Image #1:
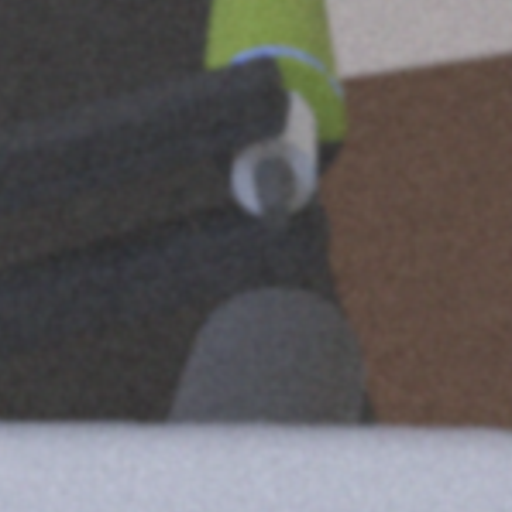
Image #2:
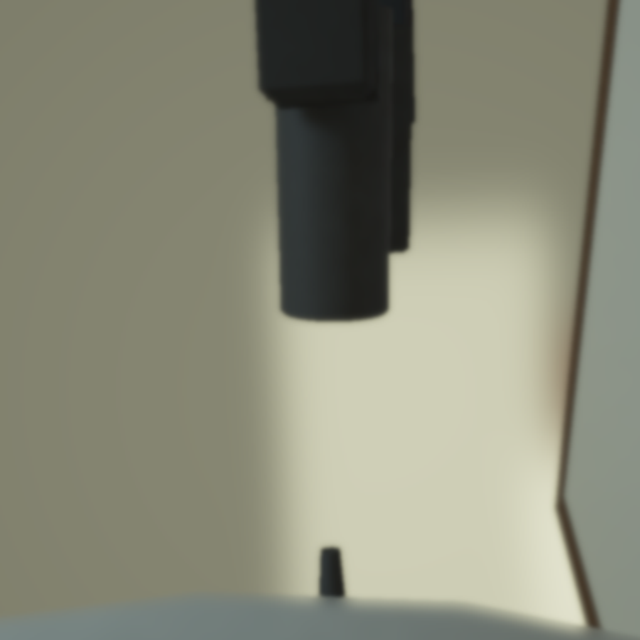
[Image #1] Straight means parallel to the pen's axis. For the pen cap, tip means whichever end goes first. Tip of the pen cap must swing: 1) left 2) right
1

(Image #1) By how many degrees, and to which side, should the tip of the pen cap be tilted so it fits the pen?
7.5° to the left

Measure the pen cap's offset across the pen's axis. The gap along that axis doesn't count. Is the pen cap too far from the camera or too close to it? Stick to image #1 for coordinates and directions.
Too far from the camera, by 1.4 mm.

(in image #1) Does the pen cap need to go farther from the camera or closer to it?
Closer to the camera, by 1.4 mm.

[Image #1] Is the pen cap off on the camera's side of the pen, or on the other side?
the other side

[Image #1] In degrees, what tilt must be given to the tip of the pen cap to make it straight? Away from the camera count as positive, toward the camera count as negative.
+4.0°

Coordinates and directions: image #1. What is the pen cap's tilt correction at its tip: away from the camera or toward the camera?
The tip needs 4.0° away from the camera.
